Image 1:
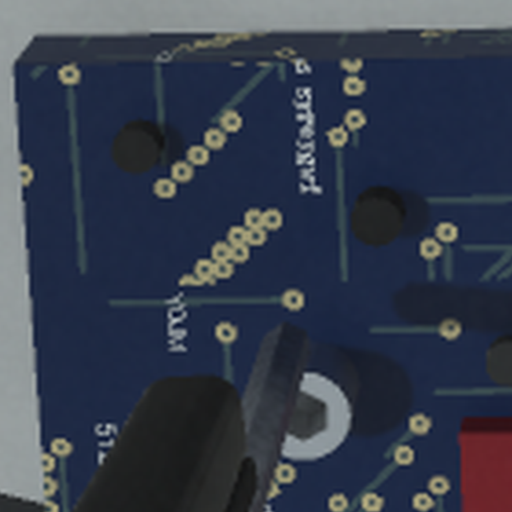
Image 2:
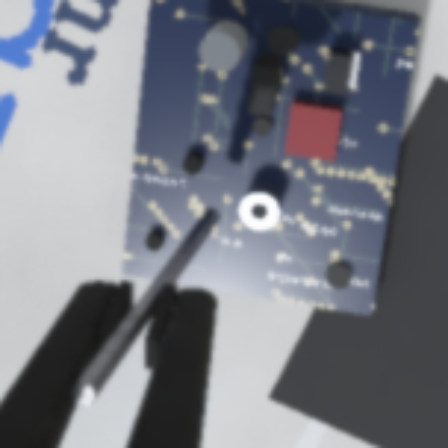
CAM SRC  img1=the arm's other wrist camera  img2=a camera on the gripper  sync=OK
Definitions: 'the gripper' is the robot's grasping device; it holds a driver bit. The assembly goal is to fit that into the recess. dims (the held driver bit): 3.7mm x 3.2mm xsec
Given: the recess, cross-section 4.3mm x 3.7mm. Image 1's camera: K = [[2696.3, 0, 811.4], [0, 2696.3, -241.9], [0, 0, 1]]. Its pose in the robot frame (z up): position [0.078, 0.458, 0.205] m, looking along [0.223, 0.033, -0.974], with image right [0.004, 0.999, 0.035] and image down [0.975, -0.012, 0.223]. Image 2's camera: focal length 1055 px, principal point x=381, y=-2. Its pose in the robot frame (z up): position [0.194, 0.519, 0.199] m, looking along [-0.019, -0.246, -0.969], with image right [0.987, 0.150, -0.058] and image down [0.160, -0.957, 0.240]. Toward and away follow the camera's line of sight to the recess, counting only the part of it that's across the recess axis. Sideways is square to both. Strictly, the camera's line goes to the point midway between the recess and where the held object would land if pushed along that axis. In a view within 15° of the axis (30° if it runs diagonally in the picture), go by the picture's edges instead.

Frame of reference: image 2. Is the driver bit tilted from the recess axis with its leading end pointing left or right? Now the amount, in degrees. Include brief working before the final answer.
Leading end at x=211, y=215
50 mm back along its center line: x=114, y=351
If it were straight, that would be at x=137, y=368
The difference has a component of 27.6 px left
At about 6.99 px/mm, that's 27.6 / 6.99 = 3.9 mm
Its back end leans asin(3.9 / 50) = 4° that way, so its leading end points right
So: right, 4 deg

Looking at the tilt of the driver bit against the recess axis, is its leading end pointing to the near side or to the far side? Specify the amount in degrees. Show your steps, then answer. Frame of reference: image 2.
Leading end at x=211, y=215
50 mm back along its center line: x=114, y=351
If it were straight, that would be at x=137, y=368
The difference has a component of 6.4 px to the near side
At about 6.07 px/mm, that's 6.4 / 6.07 = 1.1 mm
Its back end leans asin(1.1 / 50) = 1° that way, so its leading end points to the far side
So: far side, 1 deg

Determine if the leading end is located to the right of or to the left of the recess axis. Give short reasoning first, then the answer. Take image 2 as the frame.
Leading end at x=211, y=215, recess at x=259, y=211
Gap along the axis ≈ 4.9 mm
Pushed straight in, it lands at x=217, y=204
Its miss has a component of 41.4 px left
Scale that way ≈ 5.16 px/mm
Offset = 41.4 / 5.16 = 8.0 mm
So: left
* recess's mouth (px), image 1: x=302, y=415
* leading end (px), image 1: x=287, y=343
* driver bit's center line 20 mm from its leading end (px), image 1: x=252, y=452
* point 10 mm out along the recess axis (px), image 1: x=282, y=478
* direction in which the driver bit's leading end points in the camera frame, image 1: [-0.08, -0.15, 0.99]
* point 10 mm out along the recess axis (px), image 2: x=250, y=235
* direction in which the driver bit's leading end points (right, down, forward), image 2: [0.12, -0.19, 0.97]
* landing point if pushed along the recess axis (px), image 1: x=297, y=315
